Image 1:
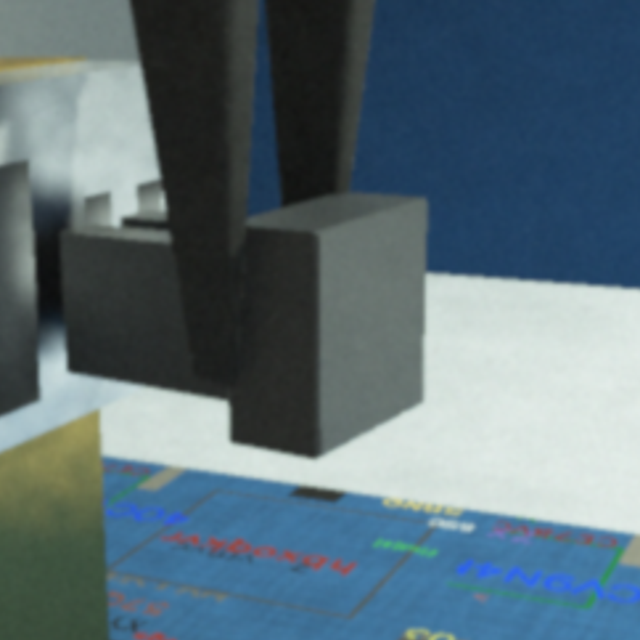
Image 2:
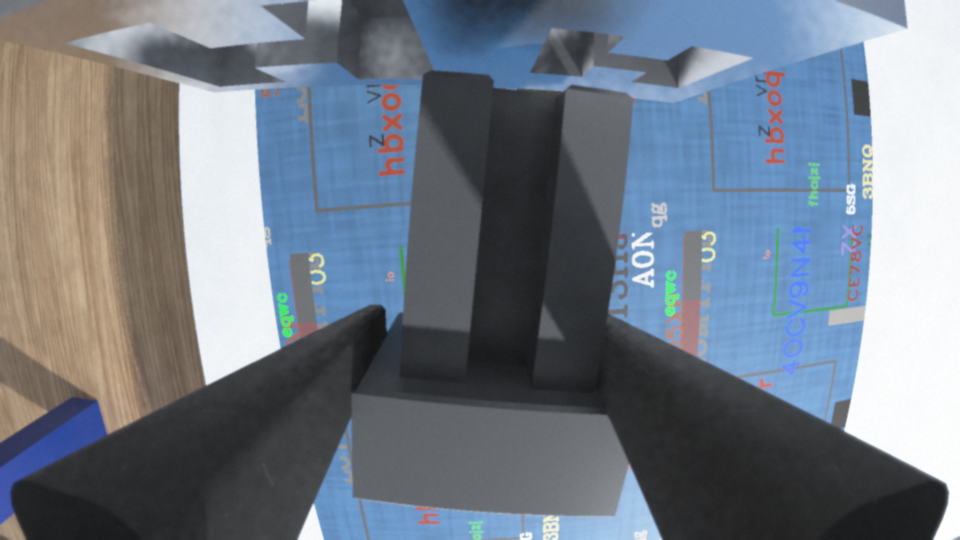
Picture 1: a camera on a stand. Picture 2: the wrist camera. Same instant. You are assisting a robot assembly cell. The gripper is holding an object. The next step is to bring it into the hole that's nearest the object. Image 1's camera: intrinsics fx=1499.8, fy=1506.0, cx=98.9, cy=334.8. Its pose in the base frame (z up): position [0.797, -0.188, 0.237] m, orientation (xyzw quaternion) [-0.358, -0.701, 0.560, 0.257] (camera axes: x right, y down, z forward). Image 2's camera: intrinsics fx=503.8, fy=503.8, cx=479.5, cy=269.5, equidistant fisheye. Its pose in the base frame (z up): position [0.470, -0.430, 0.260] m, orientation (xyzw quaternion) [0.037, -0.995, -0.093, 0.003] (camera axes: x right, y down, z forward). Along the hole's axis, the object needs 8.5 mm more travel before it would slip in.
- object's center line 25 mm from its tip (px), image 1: (175, 298)
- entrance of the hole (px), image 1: (126, 254)
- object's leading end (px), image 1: (105, 288)
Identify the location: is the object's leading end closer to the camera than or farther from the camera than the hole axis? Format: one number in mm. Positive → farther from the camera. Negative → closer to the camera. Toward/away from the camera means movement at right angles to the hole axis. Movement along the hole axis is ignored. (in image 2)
1.1
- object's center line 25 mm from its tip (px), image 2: (511, 203)
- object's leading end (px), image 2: (522, 94)
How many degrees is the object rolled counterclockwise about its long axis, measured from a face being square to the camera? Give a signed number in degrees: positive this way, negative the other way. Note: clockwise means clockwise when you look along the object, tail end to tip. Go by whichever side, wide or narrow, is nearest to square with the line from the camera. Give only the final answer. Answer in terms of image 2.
-4
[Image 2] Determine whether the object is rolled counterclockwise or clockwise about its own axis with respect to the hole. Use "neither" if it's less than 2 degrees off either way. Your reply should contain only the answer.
neither
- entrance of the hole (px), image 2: (628, 63)
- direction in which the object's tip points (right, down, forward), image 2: [0.10, -0.98, -0.18]
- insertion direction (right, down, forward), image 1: [-0.81, -0.11, 0.58]
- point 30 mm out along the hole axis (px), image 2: (623, 195)
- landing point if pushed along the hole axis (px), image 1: (81, 286)
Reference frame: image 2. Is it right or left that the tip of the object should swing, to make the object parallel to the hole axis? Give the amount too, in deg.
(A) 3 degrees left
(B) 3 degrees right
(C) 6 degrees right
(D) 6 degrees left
A
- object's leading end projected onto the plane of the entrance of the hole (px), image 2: (523, 59)
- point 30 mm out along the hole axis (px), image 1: (210, 262)
